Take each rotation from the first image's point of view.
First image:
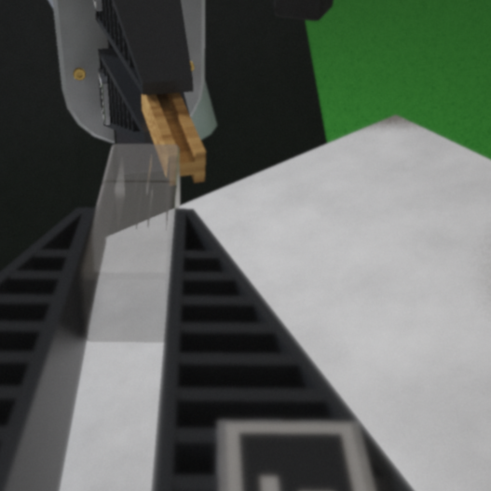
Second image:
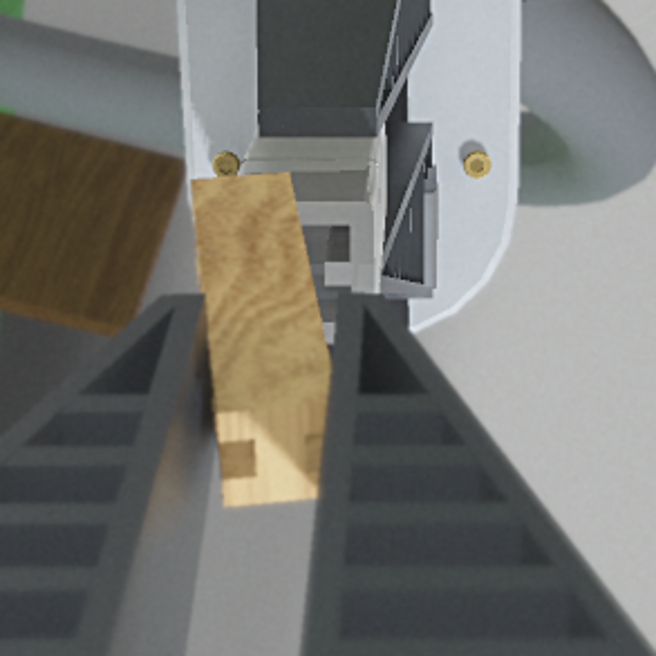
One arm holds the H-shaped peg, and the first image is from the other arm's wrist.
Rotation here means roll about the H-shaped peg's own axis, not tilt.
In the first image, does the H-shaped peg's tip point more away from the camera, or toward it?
toward
